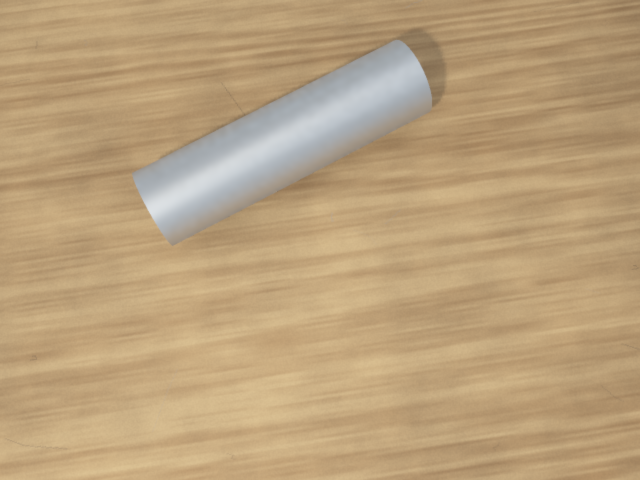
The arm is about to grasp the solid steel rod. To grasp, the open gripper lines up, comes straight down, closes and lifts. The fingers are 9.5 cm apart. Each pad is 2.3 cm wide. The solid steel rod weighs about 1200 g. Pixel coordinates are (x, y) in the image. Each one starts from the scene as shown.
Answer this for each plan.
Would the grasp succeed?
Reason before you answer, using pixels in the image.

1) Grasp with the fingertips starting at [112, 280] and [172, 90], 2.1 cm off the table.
Way in: clear.
The fingers overlap it by 1.7 cm from their tips.
They meet a corner or a slope.
That's too steep for friction to hold.
Answer: No.

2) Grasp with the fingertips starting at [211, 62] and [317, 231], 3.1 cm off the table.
Way in: clear.
The fingers overlap it by 0.7 cm from their tips.
They meet a corner or a slope.
That's too steep for friction to hold.
Answer: No.
